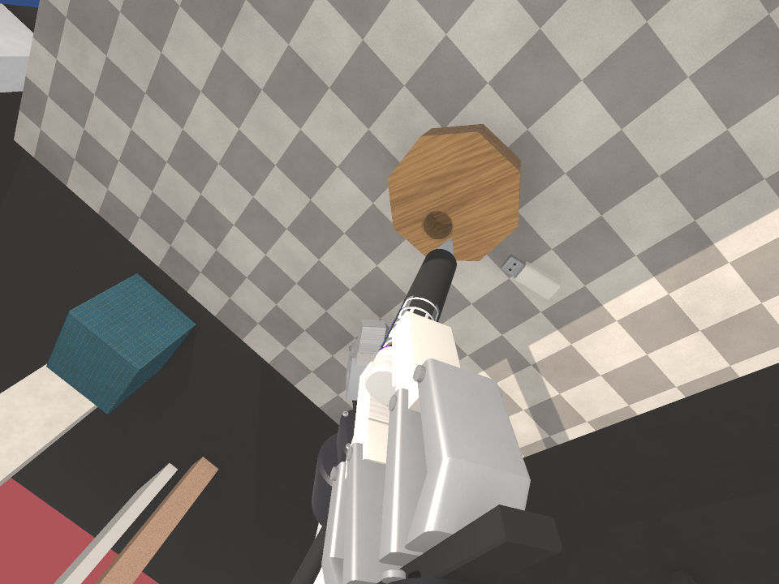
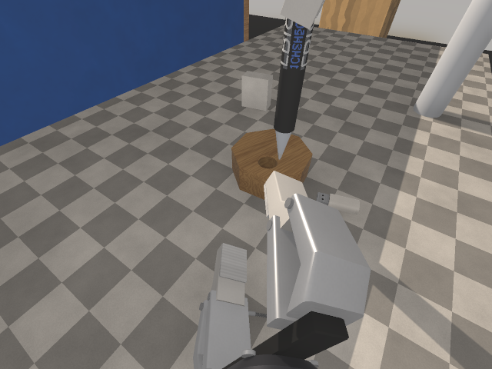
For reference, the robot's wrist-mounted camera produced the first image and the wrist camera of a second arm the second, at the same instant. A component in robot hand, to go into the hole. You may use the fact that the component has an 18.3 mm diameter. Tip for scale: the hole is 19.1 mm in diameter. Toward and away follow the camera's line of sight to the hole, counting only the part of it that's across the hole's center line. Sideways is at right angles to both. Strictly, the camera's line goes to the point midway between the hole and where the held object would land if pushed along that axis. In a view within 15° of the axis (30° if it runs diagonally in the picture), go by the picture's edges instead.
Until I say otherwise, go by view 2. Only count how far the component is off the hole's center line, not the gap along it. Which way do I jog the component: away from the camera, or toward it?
away

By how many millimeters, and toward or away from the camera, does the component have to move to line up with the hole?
1.9 mm away from the camera.

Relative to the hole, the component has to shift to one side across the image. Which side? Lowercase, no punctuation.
left

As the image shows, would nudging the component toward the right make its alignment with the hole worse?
Yes
